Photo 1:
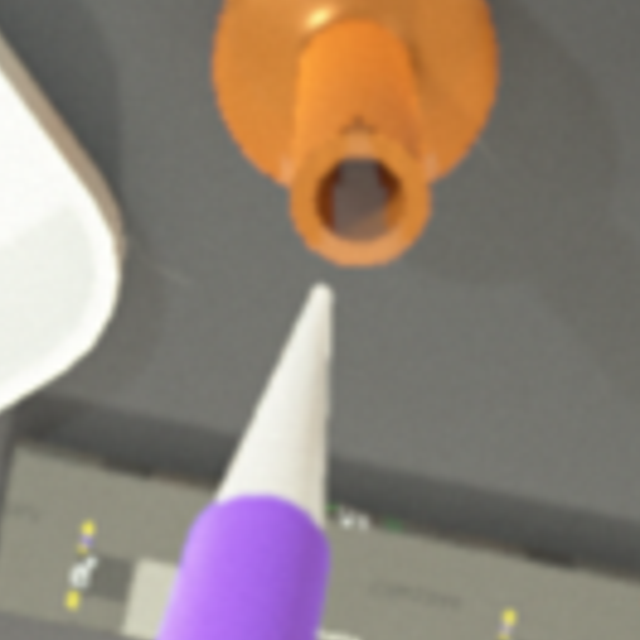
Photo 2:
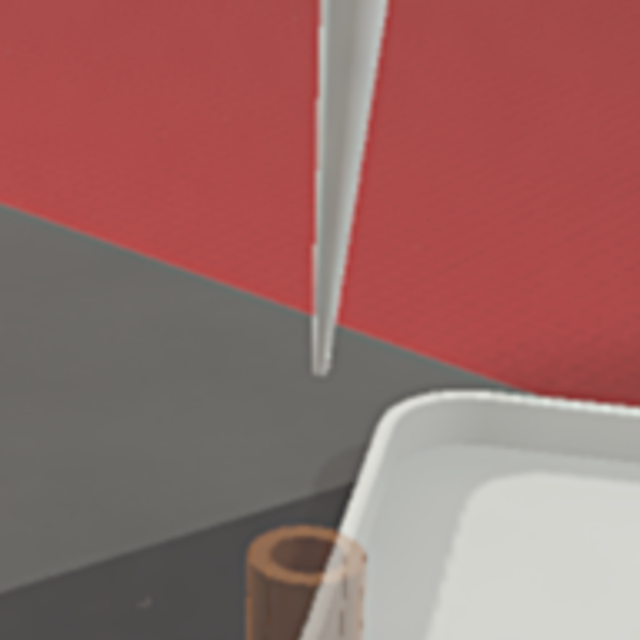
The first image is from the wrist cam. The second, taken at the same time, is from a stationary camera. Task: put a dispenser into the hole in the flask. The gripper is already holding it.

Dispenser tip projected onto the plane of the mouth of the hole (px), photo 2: (313, 537)
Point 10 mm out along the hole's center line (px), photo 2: (310, 478)
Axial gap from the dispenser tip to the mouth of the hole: 21.5 mm
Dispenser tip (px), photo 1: (322, 295)
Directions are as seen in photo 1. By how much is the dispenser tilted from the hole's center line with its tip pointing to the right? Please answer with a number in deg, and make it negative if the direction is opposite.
4
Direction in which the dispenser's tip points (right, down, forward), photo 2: [-0.05, 0.93, 0.38]
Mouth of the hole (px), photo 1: (359, 199)
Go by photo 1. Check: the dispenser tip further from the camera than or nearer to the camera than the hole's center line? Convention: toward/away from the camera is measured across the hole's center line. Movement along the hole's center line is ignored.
Further
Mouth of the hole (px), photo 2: (307, 554)
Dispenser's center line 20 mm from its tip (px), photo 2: (334, 207)
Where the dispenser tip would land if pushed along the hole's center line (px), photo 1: (323, 223)
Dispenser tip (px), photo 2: (319, 372)
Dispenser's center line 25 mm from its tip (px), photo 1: (296, 401)
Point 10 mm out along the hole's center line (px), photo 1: (360, 230)
